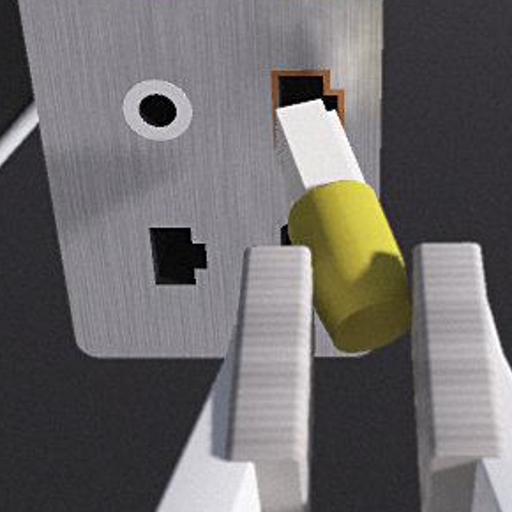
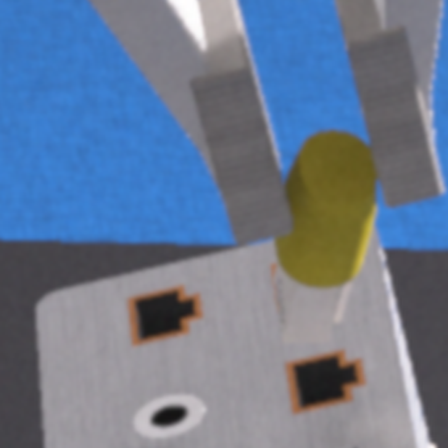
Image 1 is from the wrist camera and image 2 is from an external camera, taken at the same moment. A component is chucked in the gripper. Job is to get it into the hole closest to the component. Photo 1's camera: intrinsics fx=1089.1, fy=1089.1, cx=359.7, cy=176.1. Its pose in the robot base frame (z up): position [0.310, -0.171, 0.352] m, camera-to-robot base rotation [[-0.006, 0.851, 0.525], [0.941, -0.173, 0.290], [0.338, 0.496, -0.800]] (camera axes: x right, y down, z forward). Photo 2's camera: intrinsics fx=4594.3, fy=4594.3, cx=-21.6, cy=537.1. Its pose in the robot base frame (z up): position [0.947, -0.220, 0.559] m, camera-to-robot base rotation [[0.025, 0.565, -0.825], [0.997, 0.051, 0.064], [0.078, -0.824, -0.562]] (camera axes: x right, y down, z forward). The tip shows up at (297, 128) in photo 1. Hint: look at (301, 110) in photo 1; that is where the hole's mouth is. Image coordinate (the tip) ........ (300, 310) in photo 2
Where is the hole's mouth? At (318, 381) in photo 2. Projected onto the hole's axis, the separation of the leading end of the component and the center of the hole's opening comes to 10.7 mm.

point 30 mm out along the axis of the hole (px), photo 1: (293, 219)
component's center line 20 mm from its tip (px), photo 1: (341, 240)
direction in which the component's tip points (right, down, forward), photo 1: [-0.32, -0.78, 0.53]
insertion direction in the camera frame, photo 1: [-0.01, -0.53, 0.85]
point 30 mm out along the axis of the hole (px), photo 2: (273, 207)
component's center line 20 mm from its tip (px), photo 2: (322, 226)
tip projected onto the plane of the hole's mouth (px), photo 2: (316, 371)
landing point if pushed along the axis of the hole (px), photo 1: (300, 94)
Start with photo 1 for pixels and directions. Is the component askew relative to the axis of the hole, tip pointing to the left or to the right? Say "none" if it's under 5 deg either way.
left
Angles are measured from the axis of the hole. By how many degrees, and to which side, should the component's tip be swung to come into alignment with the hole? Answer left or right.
20 degrees, right
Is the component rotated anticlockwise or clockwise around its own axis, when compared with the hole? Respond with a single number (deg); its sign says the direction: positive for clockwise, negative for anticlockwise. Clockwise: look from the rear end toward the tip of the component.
-1
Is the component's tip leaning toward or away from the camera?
It's leaning toward the camera.
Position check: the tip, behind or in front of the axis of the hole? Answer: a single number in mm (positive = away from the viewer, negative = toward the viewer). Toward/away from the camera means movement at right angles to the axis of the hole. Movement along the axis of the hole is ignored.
-2.8
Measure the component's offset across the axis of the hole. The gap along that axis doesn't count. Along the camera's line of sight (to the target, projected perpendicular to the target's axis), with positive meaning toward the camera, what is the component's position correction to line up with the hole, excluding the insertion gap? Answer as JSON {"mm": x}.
{"mm": -2.8}
